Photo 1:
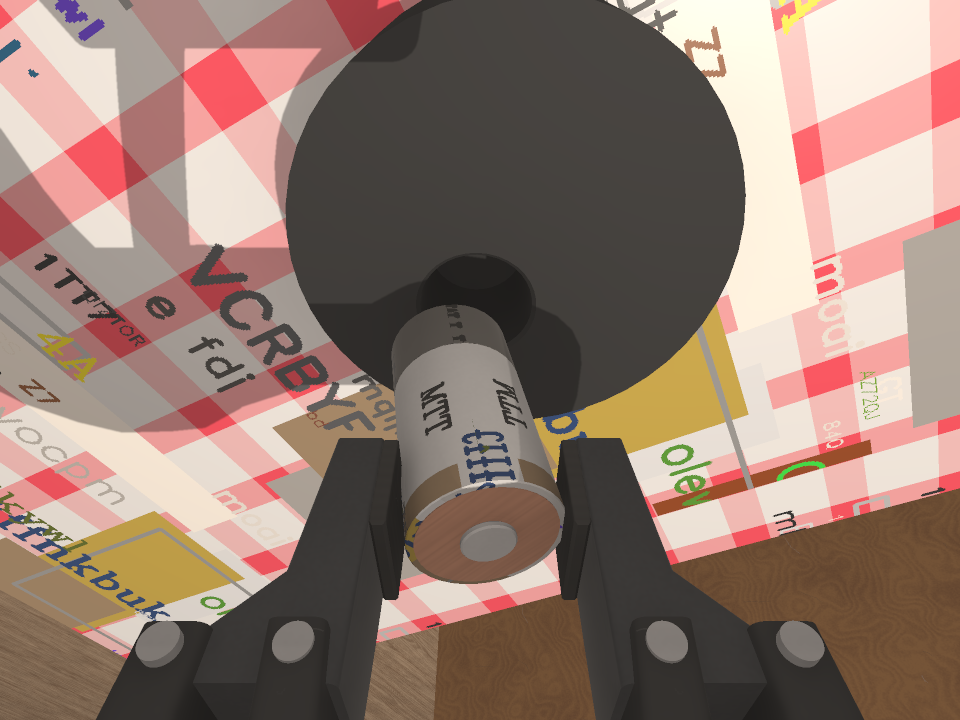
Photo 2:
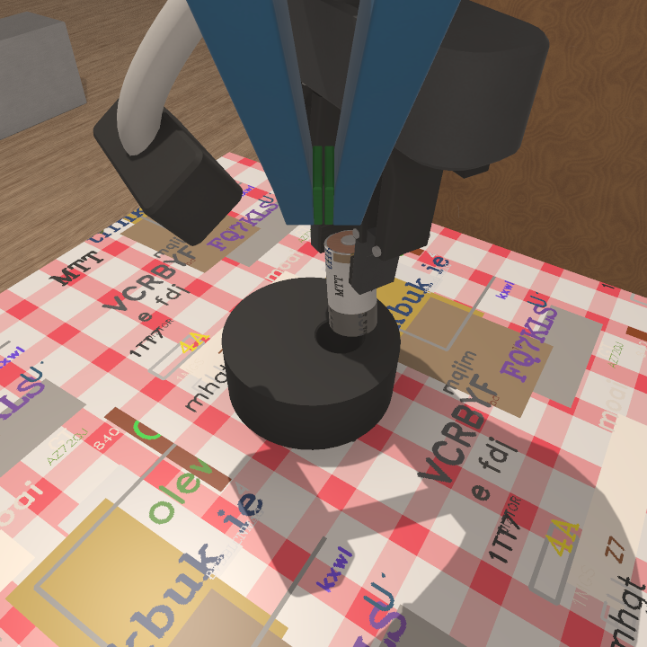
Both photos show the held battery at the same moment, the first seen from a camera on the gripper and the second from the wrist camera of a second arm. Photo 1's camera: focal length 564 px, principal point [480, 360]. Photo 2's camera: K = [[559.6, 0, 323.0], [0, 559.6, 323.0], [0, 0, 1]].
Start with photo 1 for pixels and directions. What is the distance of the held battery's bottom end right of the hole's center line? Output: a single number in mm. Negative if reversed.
-5.9
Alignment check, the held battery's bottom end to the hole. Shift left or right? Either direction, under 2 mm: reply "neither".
right
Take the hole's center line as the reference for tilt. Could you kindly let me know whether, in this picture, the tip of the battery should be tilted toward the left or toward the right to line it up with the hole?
The tip should be tilted toward the right.
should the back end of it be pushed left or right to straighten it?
left
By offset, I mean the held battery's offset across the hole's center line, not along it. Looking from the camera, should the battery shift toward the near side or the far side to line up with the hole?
Near side
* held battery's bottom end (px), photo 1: [449, 352]
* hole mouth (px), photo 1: [476, 307]
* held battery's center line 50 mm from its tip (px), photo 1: [488, 538]
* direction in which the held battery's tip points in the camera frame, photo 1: [-0.17, -0.59, 0.79]
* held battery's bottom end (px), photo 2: [353, 322]
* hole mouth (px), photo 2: [339, 334]
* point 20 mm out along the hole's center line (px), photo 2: [341, 309]
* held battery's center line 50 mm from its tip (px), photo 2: [350, 241]
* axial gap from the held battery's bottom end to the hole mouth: 12.9 mm
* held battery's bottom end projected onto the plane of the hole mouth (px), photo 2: [351, 339]
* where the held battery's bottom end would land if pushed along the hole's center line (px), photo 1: [451, 321]
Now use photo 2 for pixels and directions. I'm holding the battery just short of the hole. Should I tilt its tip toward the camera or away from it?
Away from the camera.
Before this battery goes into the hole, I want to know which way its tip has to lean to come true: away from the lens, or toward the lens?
Away from the lens
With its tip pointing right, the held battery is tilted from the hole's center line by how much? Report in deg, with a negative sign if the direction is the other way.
+6
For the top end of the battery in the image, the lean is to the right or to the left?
left
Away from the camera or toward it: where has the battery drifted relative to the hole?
Toward it
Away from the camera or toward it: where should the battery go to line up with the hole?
Away from it
